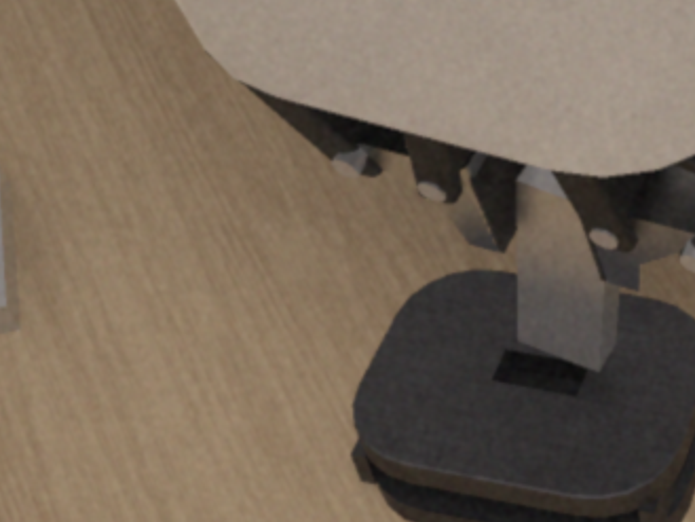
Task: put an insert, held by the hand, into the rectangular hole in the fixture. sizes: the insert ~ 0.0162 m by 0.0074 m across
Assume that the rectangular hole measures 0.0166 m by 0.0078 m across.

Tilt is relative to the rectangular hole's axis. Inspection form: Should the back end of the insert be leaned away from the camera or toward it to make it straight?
The back end should be leaned 4° away from the camera.
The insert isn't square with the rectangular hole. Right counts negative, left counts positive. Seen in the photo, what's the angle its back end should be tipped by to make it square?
8°
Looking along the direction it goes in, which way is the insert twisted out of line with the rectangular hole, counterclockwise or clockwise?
It's twisted 7° clockwise out of line.
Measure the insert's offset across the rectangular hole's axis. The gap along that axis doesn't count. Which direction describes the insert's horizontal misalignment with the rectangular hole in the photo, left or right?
Right
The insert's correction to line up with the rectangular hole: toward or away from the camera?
Toward
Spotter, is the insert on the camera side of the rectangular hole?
No
